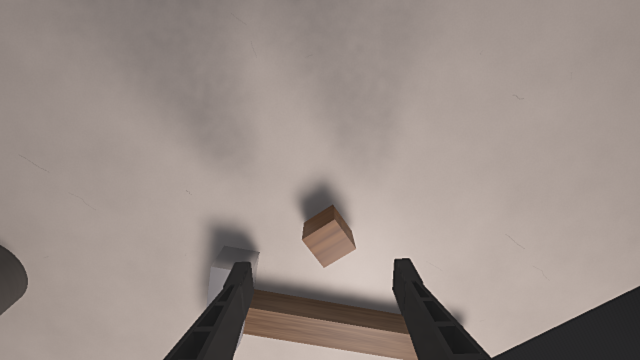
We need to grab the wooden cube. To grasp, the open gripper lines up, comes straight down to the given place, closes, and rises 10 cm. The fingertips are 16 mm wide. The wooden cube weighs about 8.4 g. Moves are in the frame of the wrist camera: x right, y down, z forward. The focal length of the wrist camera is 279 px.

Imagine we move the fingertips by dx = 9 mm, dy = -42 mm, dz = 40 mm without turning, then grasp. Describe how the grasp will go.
The fingers miss it, and close on air.
